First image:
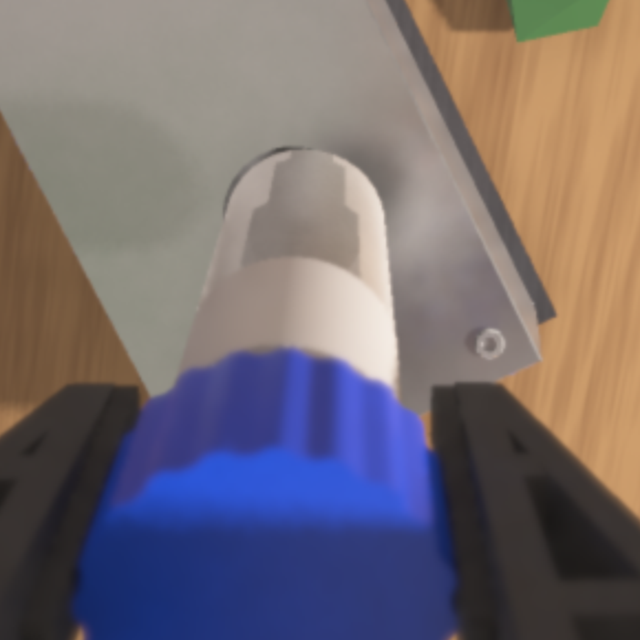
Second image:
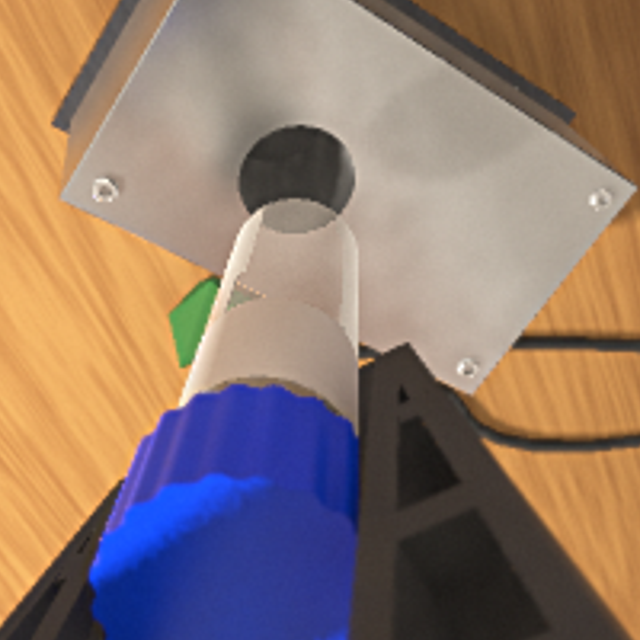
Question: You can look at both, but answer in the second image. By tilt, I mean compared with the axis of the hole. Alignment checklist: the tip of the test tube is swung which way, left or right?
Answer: right
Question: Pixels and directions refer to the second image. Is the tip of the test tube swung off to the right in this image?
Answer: Yes.
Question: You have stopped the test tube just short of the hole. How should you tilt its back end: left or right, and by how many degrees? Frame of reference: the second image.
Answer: Right, 10°
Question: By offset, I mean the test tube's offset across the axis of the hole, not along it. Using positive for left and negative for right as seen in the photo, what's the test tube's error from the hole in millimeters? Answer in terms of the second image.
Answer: +4.2 mm
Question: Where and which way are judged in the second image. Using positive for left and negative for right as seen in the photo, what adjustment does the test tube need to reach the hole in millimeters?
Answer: -4.2 mm
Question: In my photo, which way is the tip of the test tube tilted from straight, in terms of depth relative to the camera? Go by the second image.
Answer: Away from the camera
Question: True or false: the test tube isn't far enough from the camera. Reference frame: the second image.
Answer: False
